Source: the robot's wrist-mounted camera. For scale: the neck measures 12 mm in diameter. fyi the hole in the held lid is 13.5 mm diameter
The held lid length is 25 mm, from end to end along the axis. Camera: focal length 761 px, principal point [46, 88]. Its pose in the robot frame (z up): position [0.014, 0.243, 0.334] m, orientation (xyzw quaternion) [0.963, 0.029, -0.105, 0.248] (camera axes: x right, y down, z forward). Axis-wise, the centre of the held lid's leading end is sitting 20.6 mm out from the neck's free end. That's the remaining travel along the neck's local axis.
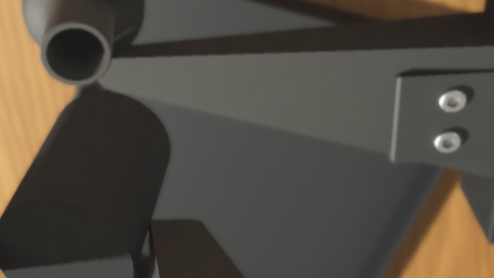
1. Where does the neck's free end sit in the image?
[75, 54]
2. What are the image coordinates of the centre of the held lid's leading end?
[111, 142]
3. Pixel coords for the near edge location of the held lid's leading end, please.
[118, 91]
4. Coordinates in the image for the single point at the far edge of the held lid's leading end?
[105, 189]
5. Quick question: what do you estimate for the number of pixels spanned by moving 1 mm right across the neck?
6.1
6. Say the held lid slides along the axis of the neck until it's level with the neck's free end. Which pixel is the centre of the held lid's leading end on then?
[116, 73]
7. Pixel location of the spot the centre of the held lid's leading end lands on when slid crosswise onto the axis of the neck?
[64, 122]
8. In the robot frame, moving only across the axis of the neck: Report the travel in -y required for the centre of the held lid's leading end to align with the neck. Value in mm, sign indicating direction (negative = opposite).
-3.0
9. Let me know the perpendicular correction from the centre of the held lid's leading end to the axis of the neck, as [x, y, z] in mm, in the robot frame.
[-6.8, 3.0, 0.8]
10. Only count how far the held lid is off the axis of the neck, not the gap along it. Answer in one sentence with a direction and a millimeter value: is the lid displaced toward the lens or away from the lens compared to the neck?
It is displaced 2.5 mm away from the lens.
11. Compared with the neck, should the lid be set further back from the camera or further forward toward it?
Further forward
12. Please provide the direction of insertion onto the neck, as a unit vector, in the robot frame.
[-0.11, 0.02, -0.99]
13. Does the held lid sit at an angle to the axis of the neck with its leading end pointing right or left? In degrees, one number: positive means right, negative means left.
11.5
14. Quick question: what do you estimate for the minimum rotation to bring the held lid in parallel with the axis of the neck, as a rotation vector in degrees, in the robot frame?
[0, 12, 0]
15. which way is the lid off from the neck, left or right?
right
